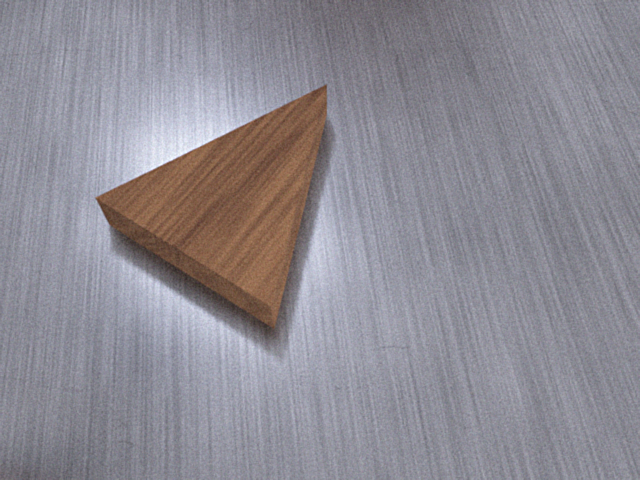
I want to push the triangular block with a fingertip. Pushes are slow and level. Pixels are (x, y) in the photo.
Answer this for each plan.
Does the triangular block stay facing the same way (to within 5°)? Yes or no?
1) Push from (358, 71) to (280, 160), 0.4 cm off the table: Yes
